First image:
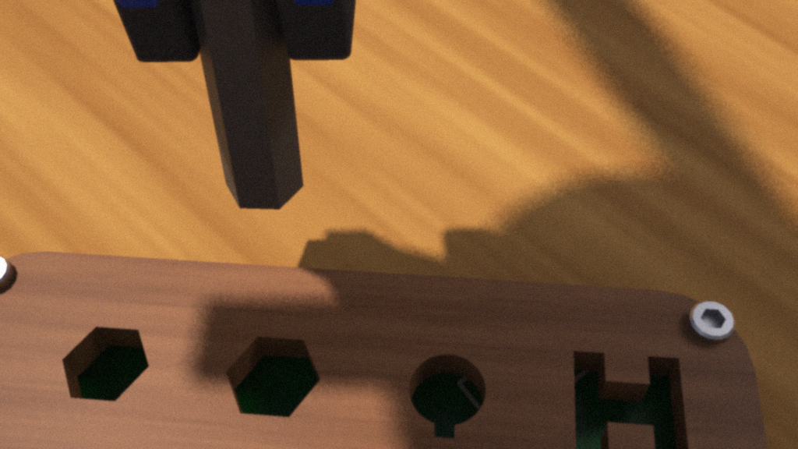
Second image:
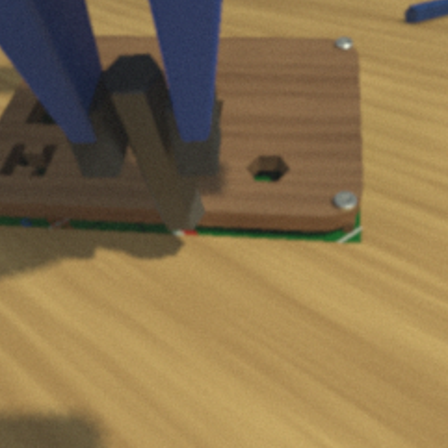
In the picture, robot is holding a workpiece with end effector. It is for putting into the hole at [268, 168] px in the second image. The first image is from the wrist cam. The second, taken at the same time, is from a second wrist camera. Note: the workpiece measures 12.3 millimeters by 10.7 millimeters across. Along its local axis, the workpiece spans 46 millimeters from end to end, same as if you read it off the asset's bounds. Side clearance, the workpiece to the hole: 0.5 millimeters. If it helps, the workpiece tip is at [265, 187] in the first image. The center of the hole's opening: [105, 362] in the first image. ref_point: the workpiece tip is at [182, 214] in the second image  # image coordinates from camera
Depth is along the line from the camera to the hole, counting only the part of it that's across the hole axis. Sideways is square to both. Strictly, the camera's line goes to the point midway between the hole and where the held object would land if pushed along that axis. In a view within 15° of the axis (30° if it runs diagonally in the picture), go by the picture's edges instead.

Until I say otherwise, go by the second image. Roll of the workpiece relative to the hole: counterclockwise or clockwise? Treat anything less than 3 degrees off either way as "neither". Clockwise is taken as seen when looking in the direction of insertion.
Counterclockwise
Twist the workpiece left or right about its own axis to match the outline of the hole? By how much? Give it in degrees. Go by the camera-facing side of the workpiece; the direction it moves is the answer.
Left, 4 degrees
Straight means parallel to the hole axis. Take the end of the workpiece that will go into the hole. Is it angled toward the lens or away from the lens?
Away from the lens
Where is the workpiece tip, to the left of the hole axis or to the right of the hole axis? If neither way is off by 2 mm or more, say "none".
Left
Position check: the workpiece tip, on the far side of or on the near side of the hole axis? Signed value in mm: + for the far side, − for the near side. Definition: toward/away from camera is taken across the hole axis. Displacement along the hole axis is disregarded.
-23.5
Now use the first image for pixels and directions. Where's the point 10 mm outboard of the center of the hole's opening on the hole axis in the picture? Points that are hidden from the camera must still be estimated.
[81, 331]
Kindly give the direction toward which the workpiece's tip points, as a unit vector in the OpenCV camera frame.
[-0.01, 0.69, 0.72]
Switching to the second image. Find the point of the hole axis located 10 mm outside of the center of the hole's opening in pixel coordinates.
[267, 142]
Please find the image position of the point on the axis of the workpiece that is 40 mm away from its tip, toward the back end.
[140, 98]
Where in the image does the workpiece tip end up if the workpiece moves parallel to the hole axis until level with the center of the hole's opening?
[187, 235]
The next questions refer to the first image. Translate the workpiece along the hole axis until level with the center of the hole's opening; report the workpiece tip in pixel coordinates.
[274, 218]
